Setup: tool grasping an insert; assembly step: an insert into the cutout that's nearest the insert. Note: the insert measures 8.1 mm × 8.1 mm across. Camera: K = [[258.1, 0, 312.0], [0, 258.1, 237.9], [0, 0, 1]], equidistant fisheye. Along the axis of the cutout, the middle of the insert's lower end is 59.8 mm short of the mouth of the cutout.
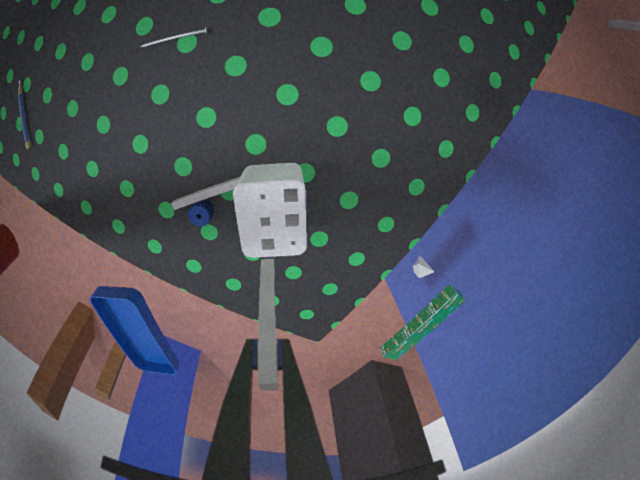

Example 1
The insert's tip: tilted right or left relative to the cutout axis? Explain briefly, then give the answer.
Tip at (267, 264)
50 mm back along its center line: (267, 327)
If it were straight, that would be at (263, 323)
The difference has a component of 4.3 px right
At about 1.99 px/mm, that's 4.3 / 1.99 = 2.2 mm
Its rear end leans asin(2.2 / 50) = 3° that way, so its tip points left
So: Left
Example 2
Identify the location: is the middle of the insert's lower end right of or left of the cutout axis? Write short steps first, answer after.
Tip at (267, 264), cutout at (265, 221)
Gap along the axis ≈ 59.8 mm
Pushed straight in, it lands at (271, 221)
Its miss has a component of 6.3 px right
Scale that way ≈ 1.18 px/mm
Offset = 6.3 / 1.18 = 5.3 mm
So: Right
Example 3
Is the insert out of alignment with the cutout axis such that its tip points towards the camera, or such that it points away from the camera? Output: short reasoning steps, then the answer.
If it were straight, the insert would be seen about 37° from end-on
It's seen about 40° from end-on
Its rear end leans 40 - 37 = 3° away from the camera, so its tip points towards the camera
So: Towards
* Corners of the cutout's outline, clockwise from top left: (260, 217), (269, 217), (270, 225), (261, 226)
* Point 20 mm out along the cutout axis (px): (263, 233)
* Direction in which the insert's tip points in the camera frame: [-0.12, -0.56, 0.82]
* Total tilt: 4 degrees
